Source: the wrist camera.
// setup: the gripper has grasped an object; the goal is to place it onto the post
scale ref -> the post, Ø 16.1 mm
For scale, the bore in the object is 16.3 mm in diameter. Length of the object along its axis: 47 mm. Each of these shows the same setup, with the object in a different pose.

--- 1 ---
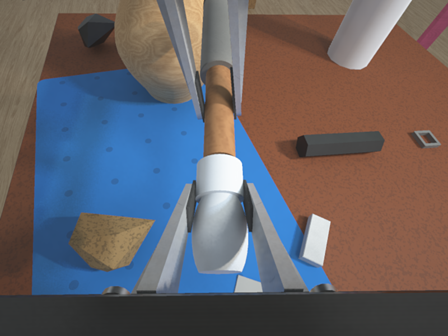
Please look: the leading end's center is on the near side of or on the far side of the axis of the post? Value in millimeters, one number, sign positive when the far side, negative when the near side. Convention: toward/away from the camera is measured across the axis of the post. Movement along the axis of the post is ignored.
0.0

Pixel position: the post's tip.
(219, 160)

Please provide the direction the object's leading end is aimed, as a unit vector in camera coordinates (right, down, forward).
[-0.01, -0.87, 0.49]

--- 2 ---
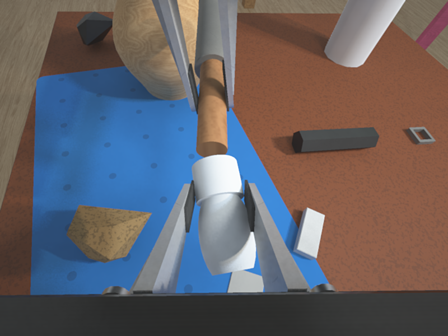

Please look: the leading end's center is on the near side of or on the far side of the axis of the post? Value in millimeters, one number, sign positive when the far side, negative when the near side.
-1.6

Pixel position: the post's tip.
(211, 150)

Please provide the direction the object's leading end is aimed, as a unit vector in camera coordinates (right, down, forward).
[-0.17, -0.90, 0.41]

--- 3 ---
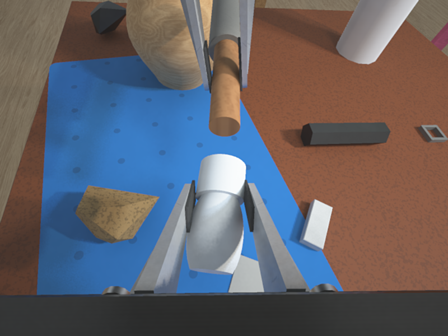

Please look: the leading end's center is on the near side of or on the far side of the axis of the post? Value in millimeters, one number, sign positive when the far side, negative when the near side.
5.4

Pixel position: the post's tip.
(224, 127)

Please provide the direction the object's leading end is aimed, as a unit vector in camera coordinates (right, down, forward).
[0.11, -0.87, 0.49]

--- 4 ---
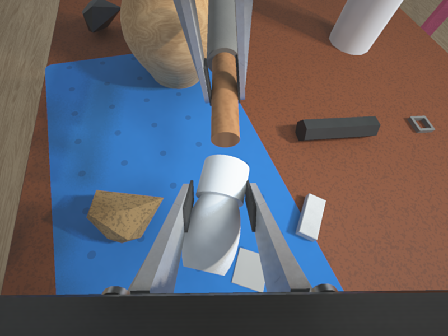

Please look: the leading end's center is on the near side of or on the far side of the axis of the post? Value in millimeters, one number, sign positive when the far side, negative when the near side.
-8.7

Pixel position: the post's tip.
(225, 140)

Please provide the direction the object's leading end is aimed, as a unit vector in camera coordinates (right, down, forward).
[0.20, -0.89, 0.41]

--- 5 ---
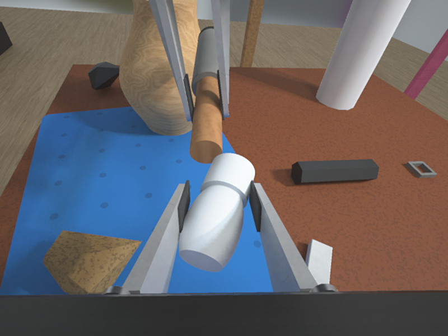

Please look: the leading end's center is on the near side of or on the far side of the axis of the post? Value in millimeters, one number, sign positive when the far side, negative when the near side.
7.2

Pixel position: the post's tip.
(205, 152)

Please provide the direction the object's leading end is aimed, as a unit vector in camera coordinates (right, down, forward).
[0.29, -0.70, 0.66]

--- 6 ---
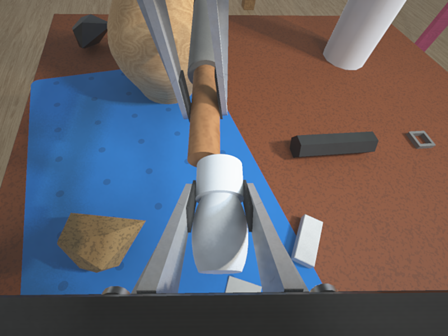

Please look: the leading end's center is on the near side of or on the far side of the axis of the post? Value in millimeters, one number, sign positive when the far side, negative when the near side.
0.4

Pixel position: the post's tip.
(203, 160)

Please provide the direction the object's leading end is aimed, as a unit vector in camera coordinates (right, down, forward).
[-0.01, -0.87, 0.49]

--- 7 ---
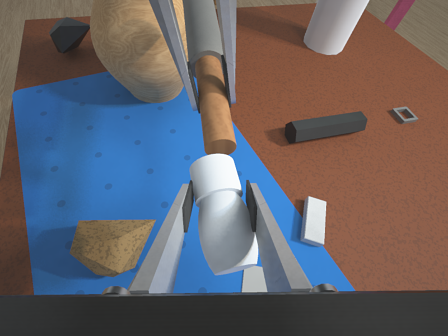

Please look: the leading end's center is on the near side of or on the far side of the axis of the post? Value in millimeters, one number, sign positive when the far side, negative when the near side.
2.3

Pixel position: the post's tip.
(220, 148)

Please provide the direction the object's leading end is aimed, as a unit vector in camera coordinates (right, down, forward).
[-0.22, -0.84, 0.50]
